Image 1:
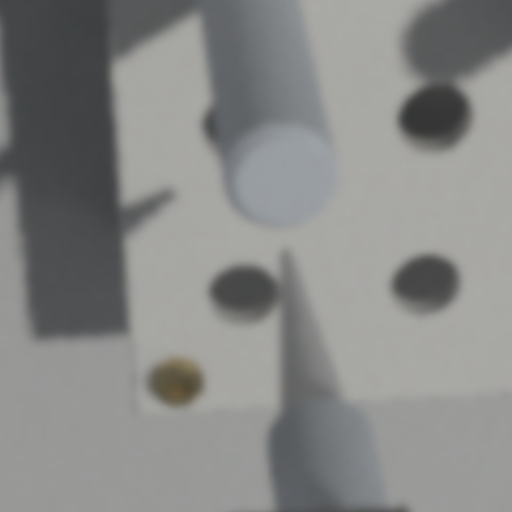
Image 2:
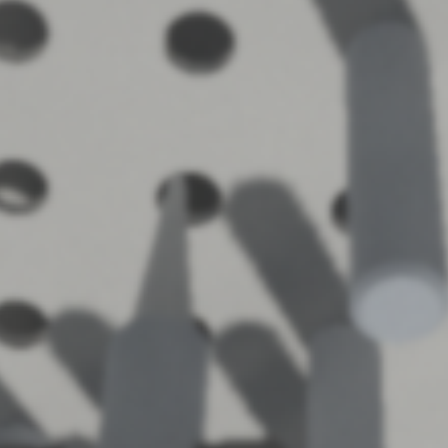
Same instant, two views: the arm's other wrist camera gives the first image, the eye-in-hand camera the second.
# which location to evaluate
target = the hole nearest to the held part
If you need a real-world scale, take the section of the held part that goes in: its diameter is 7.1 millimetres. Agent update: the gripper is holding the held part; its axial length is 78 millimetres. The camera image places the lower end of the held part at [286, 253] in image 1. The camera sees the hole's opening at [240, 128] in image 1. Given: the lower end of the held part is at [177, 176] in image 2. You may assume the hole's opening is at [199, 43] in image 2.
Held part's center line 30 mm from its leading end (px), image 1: [318, 435]
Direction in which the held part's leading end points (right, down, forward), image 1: [-0.11, -0.69, 0.72]
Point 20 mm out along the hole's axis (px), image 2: [190, 135]
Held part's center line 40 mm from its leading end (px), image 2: [153, 416]
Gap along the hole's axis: 24 mm
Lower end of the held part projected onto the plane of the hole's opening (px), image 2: [188, 64]
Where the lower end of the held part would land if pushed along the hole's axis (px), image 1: [265, 136]
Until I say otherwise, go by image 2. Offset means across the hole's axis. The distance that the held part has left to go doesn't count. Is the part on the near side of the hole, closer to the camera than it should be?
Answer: No
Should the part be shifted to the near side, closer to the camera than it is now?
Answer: Yes
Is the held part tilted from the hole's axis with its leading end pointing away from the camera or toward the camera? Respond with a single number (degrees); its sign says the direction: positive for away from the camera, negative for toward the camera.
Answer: 0.0
